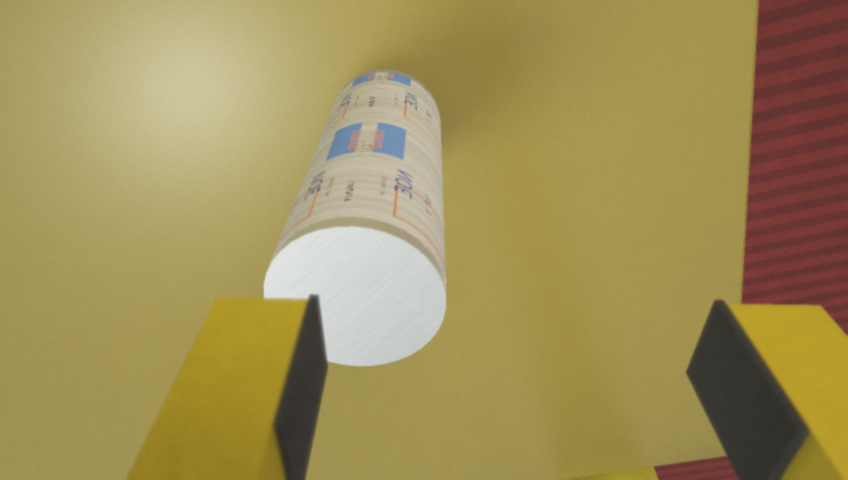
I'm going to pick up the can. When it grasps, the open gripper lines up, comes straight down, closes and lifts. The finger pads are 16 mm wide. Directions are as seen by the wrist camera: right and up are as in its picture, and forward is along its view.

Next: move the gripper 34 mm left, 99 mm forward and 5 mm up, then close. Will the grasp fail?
No

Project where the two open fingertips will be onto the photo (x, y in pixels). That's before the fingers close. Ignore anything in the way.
(275, 267) and (452, 269)

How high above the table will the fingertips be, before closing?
107 mm

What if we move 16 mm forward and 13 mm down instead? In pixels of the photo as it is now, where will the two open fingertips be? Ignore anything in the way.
(339, 383) and (656, 388)

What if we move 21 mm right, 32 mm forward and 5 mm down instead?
(447, 328) and (723, 331)

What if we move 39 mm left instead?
(78, 331) and (452, 336)

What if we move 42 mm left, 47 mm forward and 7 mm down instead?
(186, 326) and (431, 330)
